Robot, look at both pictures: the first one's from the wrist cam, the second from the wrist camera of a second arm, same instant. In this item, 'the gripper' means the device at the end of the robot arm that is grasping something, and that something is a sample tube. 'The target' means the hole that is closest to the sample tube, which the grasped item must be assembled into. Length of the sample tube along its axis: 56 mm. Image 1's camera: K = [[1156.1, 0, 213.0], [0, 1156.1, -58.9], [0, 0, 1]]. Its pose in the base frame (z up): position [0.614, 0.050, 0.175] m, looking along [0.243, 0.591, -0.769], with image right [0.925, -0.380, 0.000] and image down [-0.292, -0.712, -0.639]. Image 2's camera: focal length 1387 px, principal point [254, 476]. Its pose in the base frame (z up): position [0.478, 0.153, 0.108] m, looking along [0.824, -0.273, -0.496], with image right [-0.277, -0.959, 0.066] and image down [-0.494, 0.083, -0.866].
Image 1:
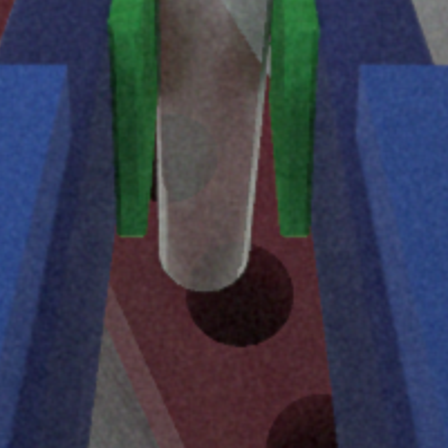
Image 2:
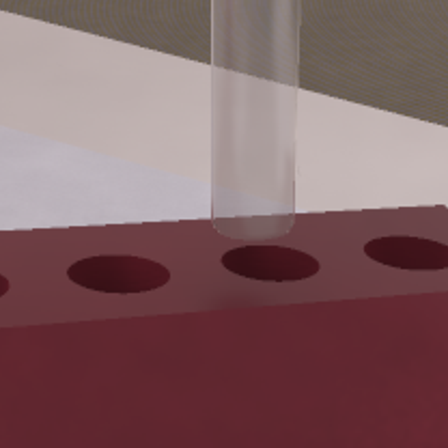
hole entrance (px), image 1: [239, 293]
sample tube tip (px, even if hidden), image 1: [203, 253]
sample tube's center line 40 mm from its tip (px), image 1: [212, 39]
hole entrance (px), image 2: [270, 262]
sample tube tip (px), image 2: [252, 228]
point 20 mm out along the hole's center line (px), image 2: [282, 108]
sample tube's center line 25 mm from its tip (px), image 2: [255, 19]
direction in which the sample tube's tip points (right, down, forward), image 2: [-0.01, 0.88, 0.47]
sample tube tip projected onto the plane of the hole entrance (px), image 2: [249, 272]
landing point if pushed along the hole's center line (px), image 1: [204, 275]

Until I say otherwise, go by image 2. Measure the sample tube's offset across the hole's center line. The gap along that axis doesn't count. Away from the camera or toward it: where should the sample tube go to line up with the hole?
Away from it

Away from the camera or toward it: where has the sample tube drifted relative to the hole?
Toward it

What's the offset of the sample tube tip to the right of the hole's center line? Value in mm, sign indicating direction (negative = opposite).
-3

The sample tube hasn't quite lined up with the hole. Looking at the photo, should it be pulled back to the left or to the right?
It should be pulled back to the right.

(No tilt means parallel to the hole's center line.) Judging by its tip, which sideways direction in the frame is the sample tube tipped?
Right

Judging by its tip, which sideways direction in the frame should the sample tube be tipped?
Left

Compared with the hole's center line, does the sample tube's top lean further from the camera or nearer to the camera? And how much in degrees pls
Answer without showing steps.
further, 2°

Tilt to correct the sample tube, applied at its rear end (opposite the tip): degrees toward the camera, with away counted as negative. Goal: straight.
2°
